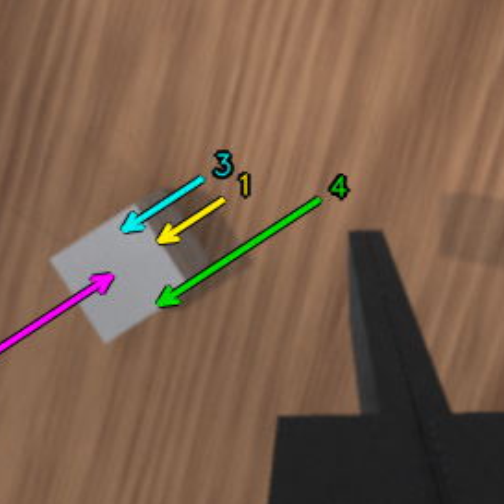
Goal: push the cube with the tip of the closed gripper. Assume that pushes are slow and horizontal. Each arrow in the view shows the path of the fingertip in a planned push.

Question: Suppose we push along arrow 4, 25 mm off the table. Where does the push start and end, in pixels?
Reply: From [317, 200] to [160, 303]

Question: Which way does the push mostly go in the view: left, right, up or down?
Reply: left

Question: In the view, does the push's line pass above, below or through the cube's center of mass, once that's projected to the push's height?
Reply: Below it

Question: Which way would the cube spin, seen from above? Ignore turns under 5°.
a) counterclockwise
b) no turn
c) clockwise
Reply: c
